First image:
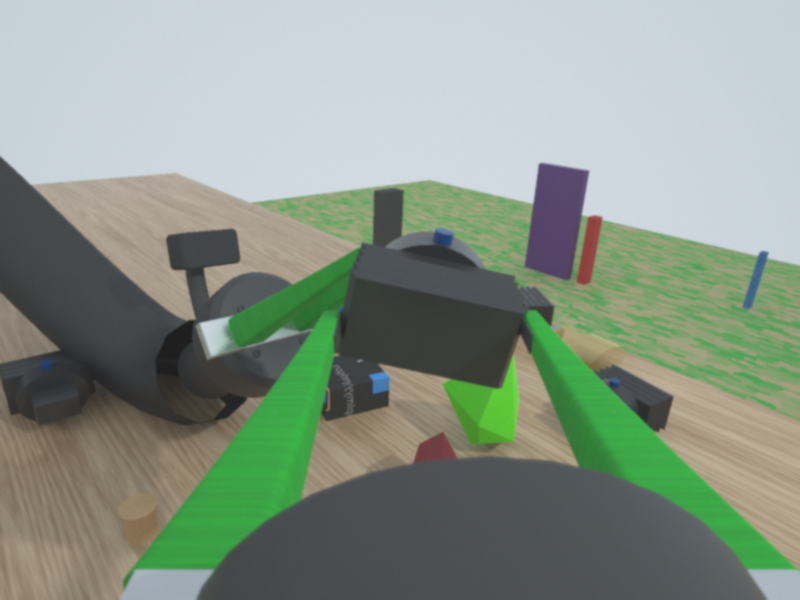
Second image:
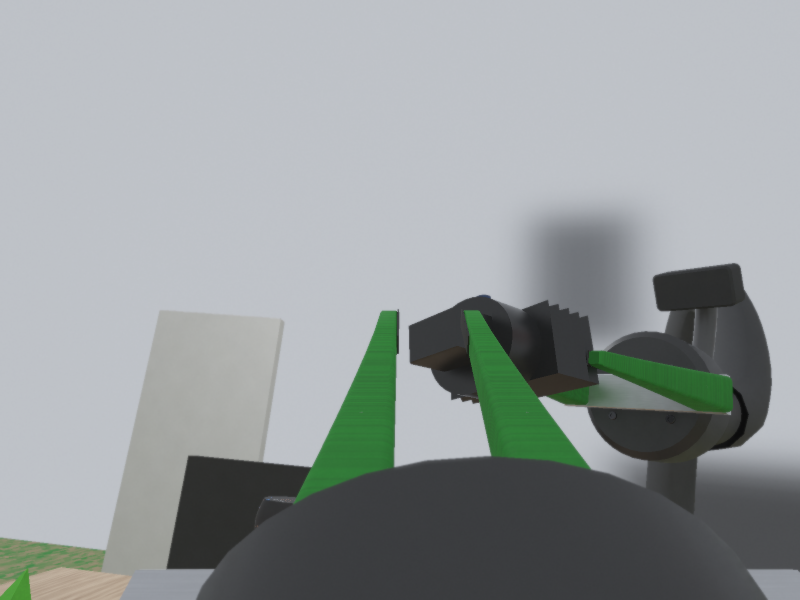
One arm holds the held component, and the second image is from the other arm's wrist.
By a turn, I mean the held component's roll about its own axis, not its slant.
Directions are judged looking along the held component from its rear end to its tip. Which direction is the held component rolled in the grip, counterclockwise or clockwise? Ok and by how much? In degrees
12° clockwise
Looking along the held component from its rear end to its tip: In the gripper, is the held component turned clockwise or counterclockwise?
Clockwise
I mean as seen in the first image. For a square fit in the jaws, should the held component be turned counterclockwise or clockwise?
Counterclockwise
